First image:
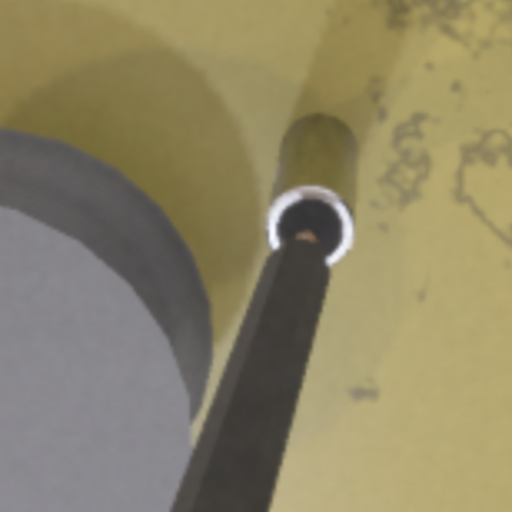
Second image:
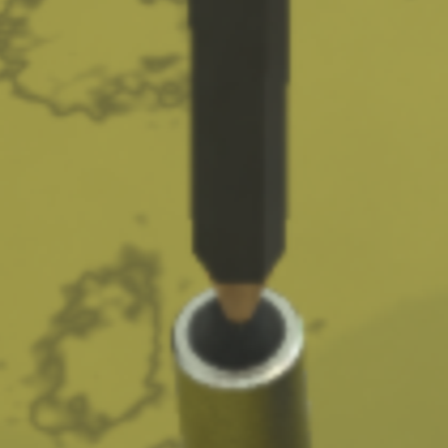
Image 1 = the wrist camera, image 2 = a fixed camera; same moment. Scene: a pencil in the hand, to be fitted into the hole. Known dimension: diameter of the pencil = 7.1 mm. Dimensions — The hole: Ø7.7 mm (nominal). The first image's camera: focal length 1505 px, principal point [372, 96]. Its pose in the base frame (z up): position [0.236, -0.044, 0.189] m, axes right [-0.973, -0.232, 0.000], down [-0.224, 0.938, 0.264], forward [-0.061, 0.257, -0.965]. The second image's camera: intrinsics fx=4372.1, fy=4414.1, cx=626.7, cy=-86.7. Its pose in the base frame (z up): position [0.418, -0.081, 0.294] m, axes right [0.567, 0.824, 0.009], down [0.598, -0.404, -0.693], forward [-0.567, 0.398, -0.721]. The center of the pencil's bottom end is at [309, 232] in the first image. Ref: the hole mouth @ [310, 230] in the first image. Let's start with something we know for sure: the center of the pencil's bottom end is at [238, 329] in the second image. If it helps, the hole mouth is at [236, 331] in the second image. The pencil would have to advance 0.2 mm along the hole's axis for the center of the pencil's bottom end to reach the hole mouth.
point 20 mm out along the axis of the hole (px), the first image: [302, 300]
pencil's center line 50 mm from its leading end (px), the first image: [238, 454]
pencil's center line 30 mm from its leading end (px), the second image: [239, 80]
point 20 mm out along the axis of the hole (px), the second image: [221, 159]
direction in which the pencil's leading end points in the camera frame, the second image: [-0.07, 0.66, 0.75]
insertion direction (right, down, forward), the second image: [-0.01, 0.69, 0.72]
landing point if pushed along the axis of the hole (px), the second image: [238, 330]
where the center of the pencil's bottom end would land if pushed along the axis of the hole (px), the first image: [309, 231]
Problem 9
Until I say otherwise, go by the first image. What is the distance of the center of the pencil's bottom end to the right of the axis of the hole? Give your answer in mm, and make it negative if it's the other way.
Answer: 0.0
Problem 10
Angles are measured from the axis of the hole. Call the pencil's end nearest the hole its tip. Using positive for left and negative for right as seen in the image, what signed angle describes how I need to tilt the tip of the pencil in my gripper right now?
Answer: 4°
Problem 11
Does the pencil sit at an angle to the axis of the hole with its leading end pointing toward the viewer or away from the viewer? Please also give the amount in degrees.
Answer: toward, 1°
